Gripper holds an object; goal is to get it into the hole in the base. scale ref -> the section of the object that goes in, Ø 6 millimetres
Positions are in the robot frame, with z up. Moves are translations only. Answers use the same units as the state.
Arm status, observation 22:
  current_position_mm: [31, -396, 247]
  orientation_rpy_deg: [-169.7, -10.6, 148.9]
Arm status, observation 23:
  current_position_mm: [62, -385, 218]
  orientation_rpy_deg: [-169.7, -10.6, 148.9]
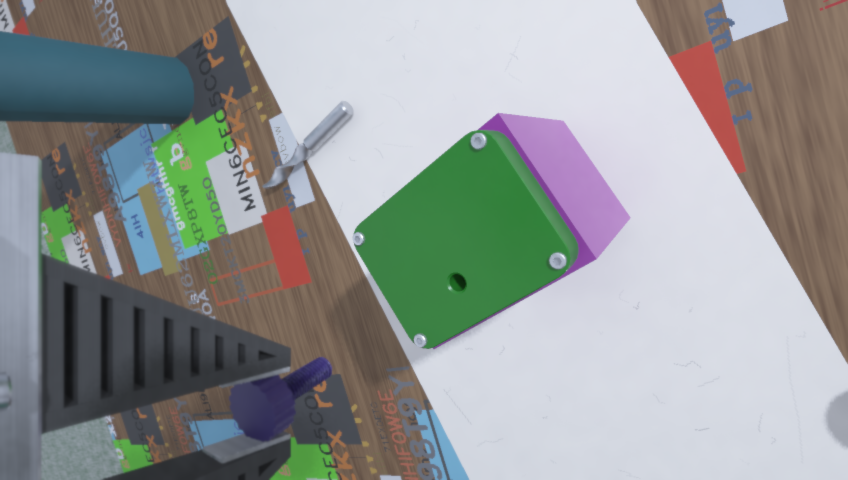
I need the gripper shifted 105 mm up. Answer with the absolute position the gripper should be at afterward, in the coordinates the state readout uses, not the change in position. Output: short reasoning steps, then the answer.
Now at [62, -385, 218]
Move by [0, 0, 105]
x: 62 + 0 = 62
y: -385 + 0 = -385
z: 218 + 105 = 323
So: [62, -385, 323]
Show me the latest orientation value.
[-169.7, -10.6, 148.9]
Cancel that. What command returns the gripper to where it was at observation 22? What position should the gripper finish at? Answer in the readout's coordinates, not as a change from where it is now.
[31, -396, 247]
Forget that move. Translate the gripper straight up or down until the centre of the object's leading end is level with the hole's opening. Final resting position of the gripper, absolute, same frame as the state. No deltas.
[62, -385, 136]
